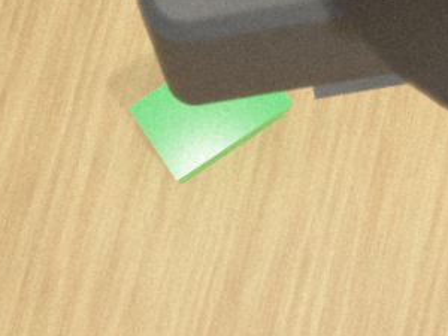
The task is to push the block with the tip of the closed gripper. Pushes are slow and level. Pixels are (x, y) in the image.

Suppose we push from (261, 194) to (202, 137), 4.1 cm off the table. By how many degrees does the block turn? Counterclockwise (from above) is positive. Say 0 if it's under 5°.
-21
